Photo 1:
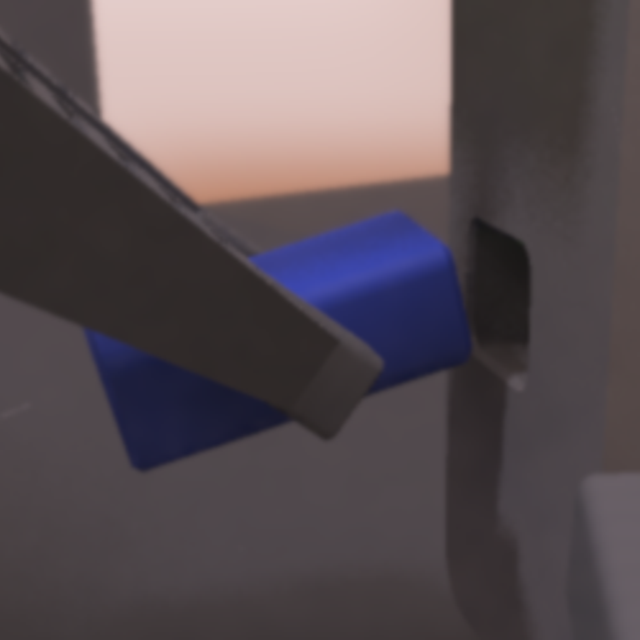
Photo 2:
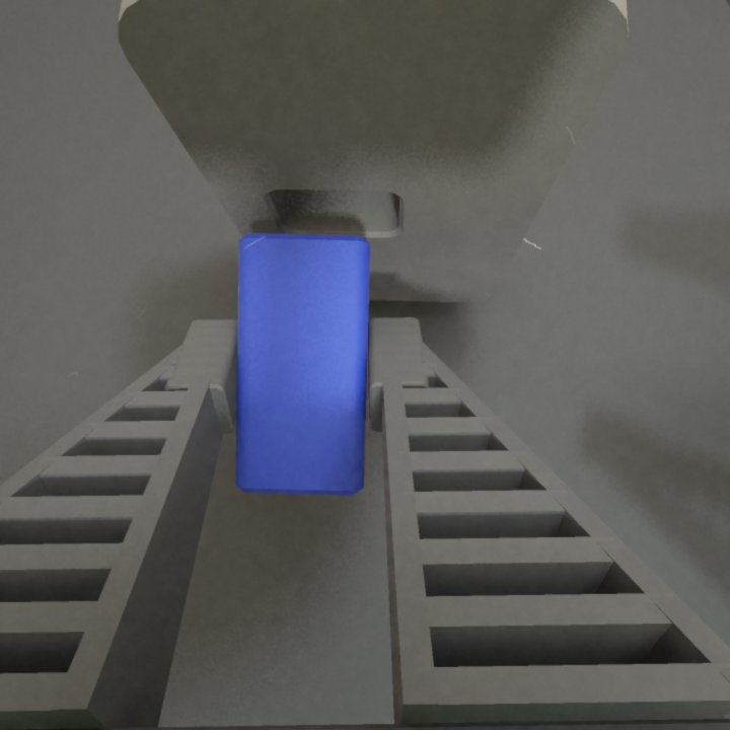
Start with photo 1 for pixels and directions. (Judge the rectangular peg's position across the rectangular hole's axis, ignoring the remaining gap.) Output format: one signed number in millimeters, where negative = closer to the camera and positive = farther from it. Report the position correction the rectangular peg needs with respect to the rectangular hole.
-5
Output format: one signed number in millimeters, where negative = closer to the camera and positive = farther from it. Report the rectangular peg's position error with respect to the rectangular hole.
5
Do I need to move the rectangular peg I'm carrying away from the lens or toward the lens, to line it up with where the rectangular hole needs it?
I need to move it toward the lens.
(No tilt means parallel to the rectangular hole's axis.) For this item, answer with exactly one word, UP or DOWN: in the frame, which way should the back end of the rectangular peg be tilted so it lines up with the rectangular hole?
UP
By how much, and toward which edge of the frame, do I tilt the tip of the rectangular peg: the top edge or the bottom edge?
13.8° toward the bottom edge
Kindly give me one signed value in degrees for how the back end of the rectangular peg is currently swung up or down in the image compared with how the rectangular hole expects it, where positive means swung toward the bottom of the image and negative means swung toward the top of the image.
+13.8°
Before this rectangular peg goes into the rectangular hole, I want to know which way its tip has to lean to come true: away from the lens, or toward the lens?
Away from the lens
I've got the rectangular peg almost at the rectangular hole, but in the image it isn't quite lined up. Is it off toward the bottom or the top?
top
